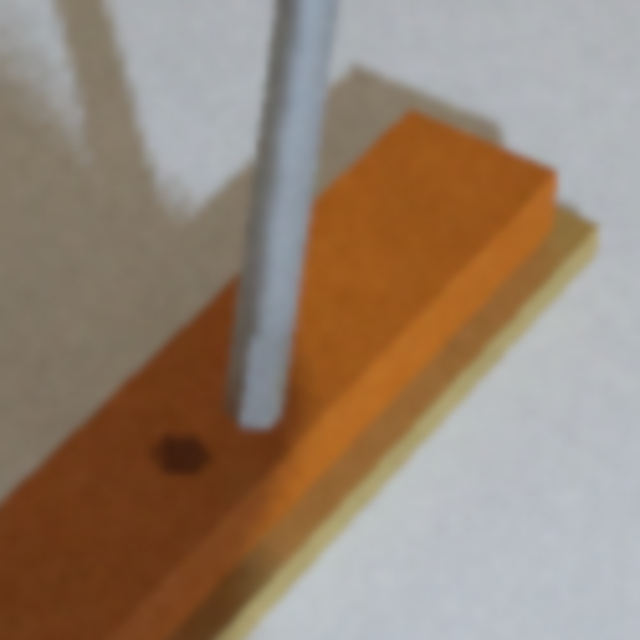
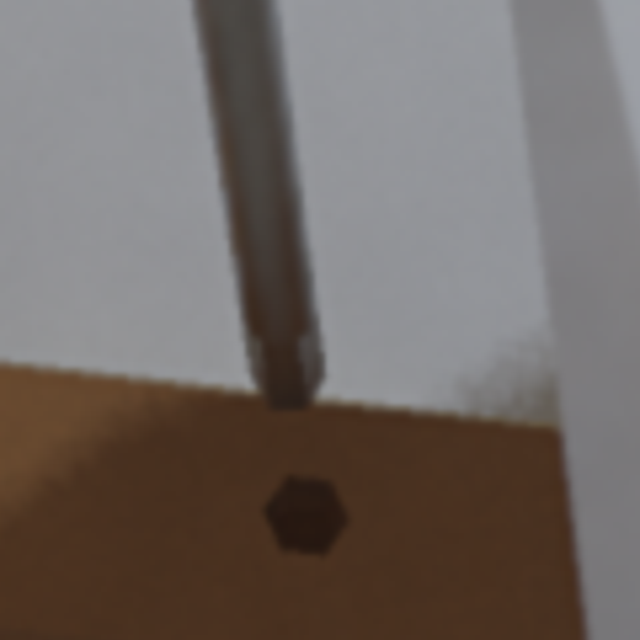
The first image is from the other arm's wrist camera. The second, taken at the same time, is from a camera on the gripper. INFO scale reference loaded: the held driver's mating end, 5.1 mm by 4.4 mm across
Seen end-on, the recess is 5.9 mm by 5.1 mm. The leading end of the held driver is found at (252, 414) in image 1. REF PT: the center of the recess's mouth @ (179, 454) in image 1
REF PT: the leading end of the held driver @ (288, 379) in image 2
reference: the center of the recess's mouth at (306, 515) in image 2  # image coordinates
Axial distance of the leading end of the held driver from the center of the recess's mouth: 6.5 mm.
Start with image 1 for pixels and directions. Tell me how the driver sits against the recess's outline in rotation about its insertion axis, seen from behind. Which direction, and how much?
Counterclockwise, 7 degrees
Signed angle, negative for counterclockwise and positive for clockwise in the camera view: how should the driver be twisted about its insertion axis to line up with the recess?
7°
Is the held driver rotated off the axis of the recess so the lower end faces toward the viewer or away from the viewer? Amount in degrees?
4 degrees toward
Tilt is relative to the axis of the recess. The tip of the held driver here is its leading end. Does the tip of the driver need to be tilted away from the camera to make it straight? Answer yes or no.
yes
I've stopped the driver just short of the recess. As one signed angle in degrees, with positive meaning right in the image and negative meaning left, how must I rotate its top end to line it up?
-4°
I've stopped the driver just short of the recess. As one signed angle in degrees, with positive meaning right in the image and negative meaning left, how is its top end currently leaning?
4°
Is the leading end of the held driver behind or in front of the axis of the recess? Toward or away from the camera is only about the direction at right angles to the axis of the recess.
In front
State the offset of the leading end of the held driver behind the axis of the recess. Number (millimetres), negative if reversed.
-1.6
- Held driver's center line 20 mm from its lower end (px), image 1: (277, 223)
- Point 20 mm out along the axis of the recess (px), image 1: (183, 278)
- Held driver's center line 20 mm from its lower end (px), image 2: (267, 231)
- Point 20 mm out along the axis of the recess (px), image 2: (317, 386)
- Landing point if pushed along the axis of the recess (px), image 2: (285, 421)
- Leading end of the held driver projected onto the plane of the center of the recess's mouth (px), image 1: (249, 469)
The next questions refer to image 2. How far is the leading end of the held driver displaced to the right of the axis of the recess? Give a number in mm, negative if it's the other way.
-1.8
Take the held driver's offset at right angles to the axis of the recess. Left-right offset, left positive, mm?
1.8 mm
